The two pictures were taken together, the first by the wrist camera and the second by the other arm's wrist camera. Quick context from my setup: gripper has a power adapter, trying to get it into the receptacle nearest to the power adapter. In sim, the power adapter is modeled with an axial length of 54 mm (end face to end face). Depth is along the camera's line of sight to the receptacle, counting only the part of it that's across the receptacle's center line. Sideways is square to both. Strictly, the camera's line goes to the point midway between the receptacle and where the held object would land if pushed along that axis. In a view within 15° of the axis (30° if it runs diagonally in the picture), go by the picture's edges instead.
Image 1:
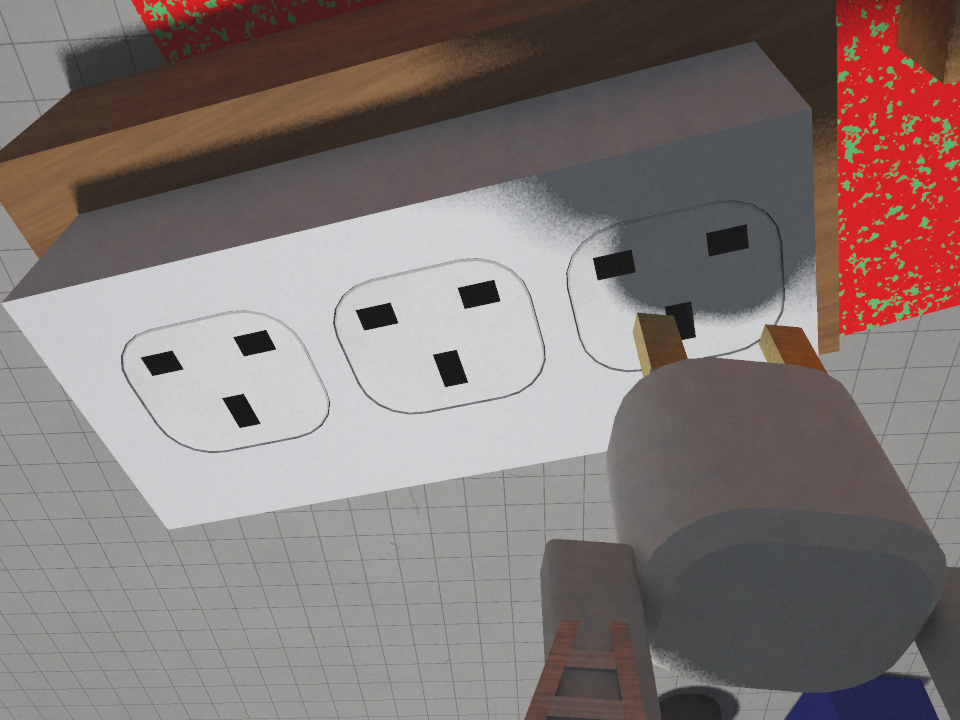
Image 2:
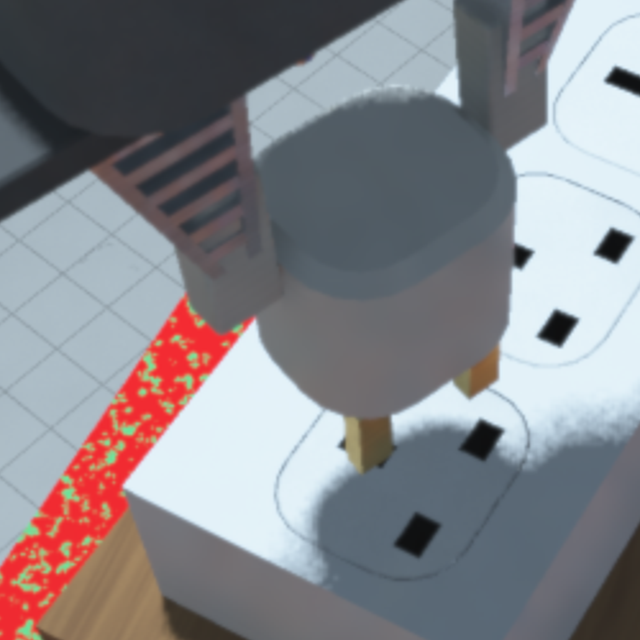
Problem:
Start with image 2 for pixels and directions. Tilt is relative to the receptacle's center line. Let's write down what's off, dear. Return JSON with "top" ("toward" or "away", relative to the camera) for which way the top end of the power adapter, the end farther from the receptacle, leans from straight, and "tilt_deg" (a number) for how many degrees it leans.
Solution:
{"top": "toward", "tilt_deg": 2.4}

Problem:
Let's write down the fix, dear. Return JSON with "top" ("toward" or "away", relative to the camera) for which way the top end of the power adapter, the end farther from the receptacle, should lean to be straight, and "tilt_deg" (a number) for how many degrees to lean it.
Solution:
{"top": "away", "tilt_deg": 2.4}

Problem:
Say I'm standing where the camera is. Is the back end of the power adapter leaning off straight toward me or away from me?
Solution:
Toward

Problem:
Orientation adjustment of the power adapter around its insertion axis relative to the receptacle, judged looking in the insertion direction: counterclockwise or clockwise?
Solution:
counterclockwise

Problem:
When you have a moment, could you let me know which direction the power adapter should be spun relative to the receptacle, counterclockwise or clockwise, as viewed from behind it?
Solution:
Counterclockwise

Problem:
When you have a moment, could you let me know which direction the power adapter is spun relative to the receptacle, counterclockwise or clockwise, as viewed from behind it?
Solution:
Clockwise

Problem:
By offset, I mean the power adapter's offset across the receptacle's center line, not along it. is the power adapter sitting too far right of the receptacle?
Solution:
no

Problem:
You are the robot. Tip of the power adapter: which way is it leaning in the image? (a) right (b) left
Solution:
b

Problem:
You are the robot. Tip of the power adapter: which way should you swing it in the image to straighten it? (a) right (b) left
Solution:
a

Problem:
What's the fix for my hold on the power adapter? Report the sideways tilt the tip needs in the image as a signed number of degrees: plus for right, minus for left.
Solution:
2.7°
